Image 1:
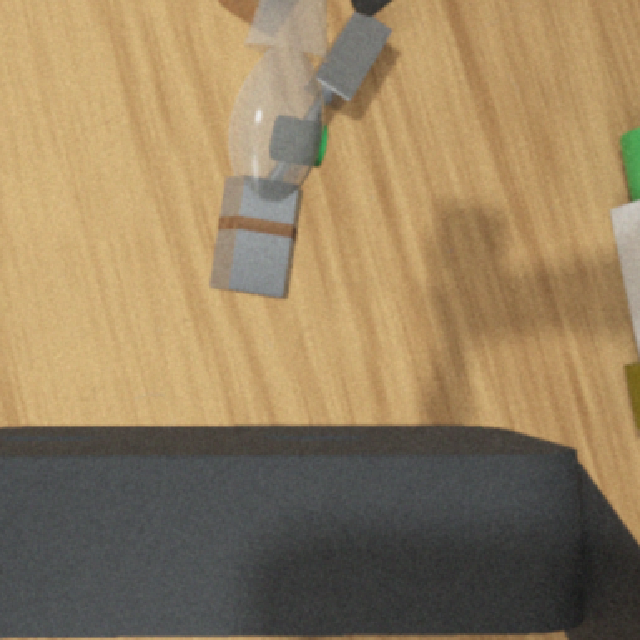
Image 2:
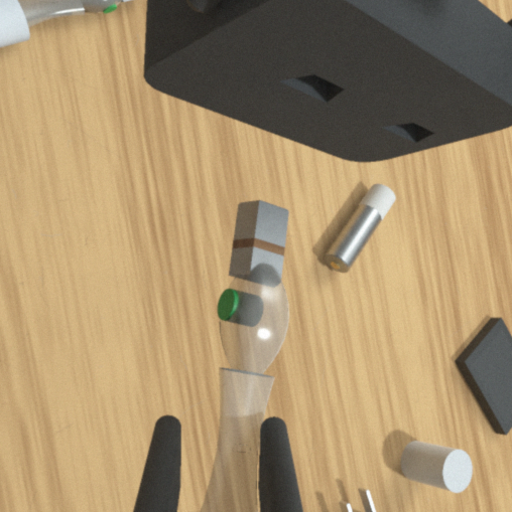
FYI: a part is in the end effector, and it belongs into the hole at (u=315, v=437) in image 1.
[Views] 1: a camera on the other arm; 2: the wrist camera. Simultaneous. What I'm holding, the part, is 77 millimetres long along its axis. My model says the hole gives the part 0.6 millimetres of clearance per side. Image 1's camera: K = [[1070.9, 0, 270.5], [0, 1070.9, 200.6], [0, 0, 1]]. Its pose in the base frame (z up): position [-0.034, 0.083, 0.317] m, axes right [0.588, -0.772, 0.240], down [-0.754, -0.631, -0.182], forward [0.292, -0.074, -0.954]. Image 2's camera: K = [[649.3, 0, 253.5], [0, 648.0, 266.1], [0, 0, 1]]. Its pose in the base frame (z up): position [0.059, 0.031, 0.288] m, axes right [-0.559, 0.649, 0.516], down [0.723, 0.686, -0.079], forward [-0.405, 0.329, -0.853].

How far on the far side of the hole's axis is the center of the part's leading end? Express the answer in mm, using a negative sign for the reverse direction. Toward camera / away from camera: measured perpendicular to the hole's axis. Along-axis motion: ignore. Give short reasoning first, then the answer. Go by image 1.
Image 1: tip at (252, 293), hole at (315, 437)
Image 2: tip at (267, 207), hole at (316, 87)
Let g be the gap along the axis, d the offset away from image 1's camera, and s the offset to the right in image 1
s ≈ -7.6 mm
In image 1 it looks 18.4 mm out along the axis: 1.0 g + 0.08 d = 18.4
In image 2 it looks -9.6 mm across the axis (right is positive): -0.78 d - 0.63 s = -9.6
Solving: g = 16.9 mm, d = 18.4 mm
Final answer: +18.4
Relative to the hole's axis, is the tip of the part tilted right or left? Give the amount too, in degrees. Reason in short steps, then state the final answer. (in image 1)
Tip at (252, 293)
30 mm back along its center line: (284, 73)
If it were straight, that would be at (252, 70)
The difference has a component of 31.7 px right
At about 7.4 px/mm, that's 31.7 / 7.4 = 4.3 mm
Its tail end leans asin(4.3 / 30) = 8° that way, so its tip points left
Final answer: Left, 8°
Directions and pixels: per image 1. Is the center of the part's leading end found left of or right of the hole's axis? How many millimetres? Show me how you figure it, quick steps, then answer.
Tip at (252, 293), hole at (315, 437)
Gap along the axis ≈ 17.1 mm
Pushed straight in, it lands at (251, 426)
Its miss has a component of 63.5 px left
Scale that way ≈ 8.32 px/mm
Offset = 63.5 / 8.32 = 7.6 mm
Final answer: Left, 7.6 mm
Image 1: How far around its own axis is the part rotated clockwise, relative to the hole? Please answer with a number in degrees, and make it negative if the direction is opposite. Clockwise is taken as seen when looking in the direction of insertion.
-11
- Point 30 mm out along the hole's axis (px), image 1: (313, 172)
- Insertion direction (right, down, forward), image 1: [0.00, 0.99, -0.14]
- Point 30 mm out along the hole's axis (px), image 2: (316, 256)
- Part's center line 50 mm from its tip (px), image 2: (235, 468)
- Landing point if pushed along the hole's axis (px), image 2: (268, 125)
